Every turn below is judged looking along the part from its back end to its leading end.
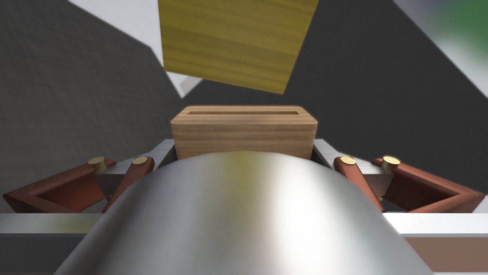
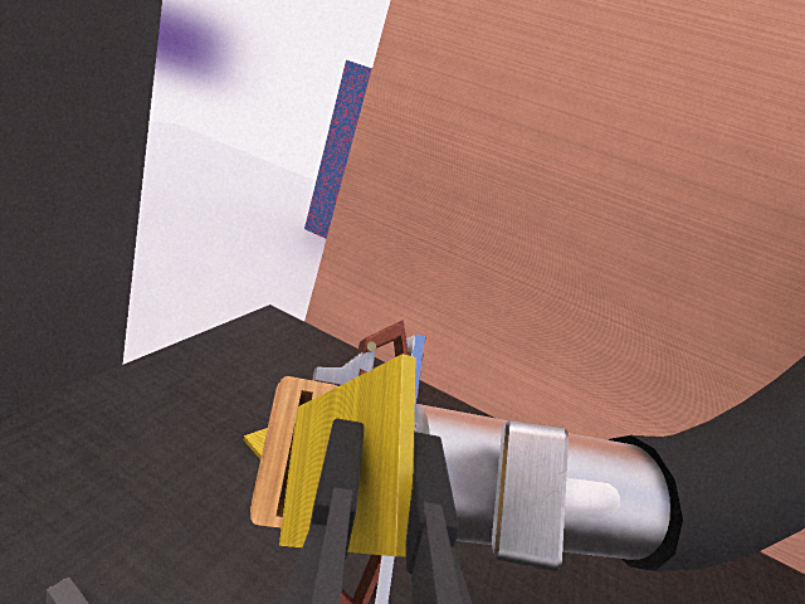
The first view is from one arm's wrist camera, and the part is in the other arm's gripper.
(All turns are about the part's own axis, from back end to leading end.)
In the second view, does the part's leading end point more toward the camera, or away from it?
Away

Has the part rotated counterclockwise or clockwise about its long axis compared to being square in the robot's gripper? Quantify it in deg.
6° counterclockwise

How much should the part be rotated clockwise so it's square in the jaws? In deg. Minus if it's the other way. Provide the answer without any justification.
6
